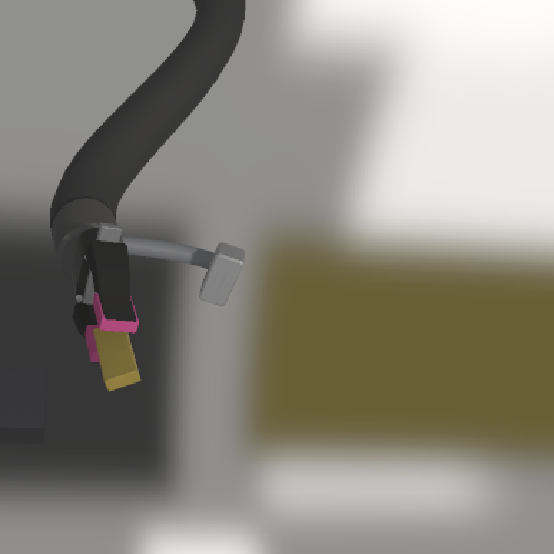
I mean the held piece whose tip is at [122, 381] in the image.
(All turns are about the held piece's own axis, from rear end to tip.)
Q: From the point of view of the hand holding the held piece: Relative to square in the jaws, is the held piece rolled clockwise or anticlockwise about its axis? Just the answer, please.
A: Clockwise
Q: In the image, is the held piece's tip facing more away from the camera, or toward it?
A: Toward
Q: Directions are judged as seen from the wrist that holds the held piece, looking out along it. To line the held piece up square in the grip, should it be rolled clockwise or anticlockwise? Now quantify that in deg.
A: 31° anticlockwise
